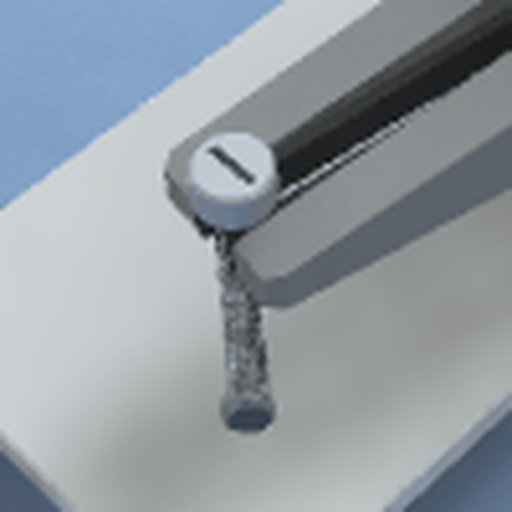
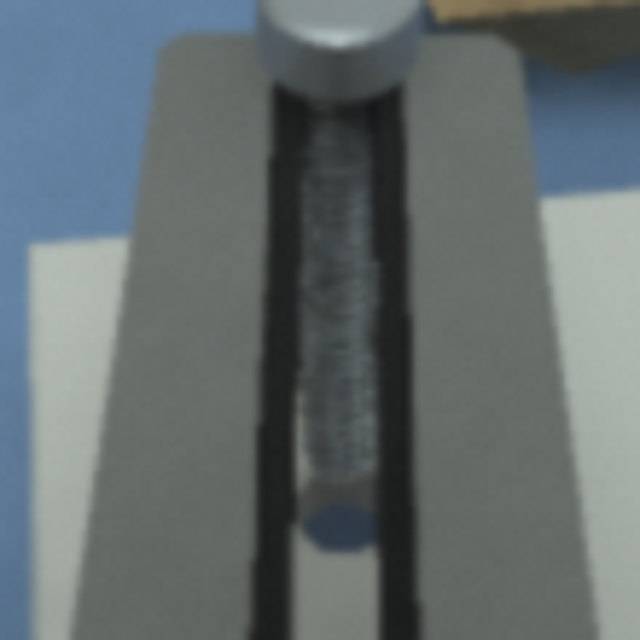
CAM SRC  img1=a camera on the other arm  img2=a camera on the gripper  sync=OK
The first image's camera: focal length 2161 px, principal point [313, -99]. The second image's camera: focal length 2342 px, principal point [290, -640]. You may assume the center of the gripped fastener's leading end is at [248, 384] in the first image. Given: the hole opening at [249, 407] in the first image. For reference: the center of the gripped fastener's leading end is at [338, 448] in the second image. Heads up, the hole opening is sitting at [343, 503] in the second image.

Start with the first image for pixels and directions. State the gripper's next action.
It's lined up and straight, so push it straight in.
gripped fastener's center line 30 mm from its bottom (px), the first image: [234, 192]
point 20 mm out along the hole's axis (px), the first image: [240, 288]
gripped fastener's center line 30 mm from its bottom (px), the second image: [338, 37]
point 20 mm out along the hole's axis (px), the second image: [344, 251]
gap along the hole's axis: 4 mm
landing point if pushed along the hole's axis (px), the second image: [338, 501]
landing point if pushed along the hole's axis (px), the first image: [250, 410]

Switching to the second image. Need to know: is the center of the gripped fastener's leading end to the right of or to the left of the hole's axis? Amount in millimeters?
0 mm
